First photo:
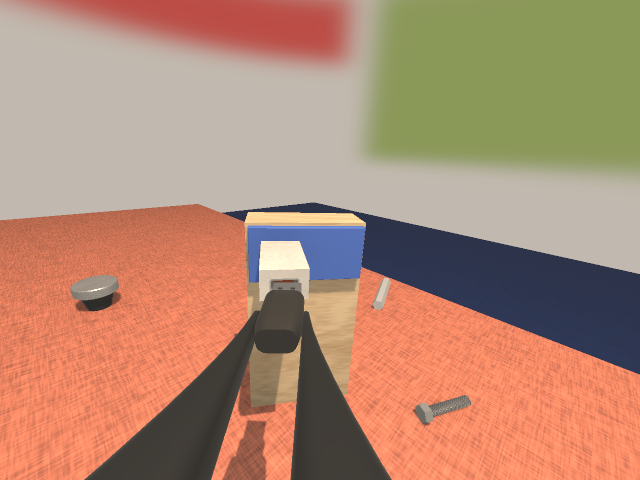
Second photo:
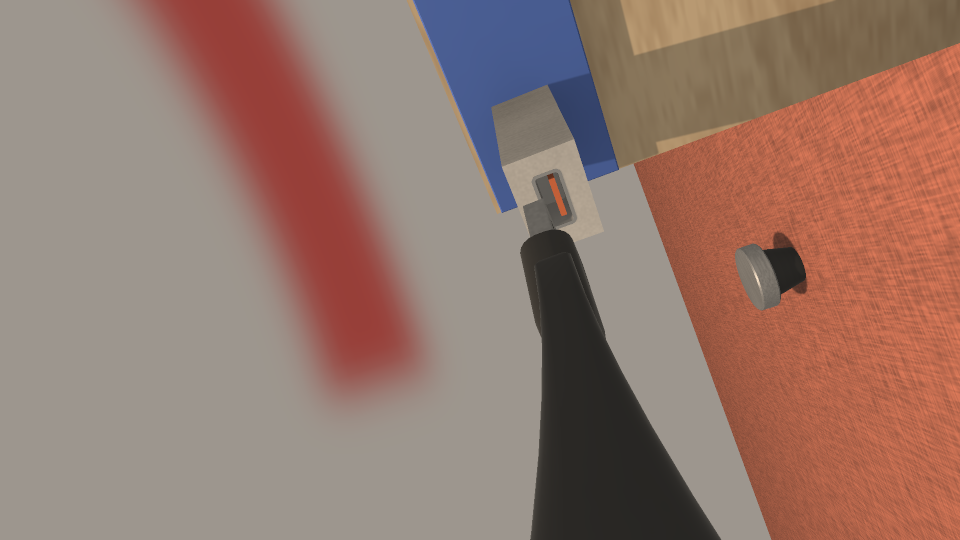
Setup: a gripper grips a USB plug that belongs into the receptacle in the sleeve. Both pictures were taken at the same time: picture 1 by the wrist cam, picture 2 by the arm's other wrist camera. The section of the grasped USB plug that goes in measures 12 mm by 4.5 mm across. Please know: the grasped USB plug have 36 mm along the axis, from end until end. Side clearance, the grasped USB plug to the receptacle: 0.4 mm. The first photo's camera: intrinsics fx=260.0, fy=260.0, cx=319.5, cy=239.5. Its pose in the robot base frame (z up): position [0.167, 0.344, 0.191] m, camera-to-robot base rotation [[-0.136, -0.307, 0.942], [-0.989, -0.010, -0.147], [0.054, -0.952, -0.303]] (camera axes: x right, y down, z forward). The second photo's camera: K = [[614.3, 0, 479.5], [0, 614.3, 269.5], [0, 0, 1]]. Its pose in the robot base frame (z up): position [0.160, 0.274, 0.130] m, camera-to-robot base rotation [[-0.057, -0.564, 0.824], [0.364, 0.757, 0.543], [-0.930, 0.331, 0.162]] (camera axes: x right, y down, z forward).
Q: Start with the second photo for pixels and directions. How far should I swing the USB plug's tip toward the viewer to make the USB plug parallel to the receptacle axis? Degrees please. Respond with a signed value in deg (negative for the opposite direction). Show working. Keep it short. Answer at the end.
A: Tip at (541, 222)
10 mm back along its center line: (550, 253)
If it were straight, that would be at (548, 246)
The difference has a component of 7.5 px away from the viewer
At about 4.37 px/mm, that's 7.5 / 4.37 = 1.7 mm
Its back end leans asin(1.7 / 10) = 10° that way, so its tip points toward the viewer
So: -10
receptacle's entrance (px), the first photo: (284, 285)
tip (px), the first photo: (287, 286)
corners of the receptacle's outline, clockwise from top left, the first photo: (271, 280), (297, 279), (297, 289), (271, 290)
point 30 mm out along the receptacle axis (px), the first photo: (289, 322)
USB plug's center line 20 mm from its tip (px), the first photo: (282, 312)
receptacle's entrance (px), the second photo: (554, 200)
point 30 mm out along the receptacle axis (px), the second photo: (578, 270)
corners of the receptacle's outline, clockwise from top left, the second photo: (534, 179), (557, 171), (574, 219), (552, 227)
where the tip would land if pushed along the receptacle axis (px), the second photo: (536, 203)
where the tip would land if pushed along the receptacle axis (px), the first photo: (286, 277)
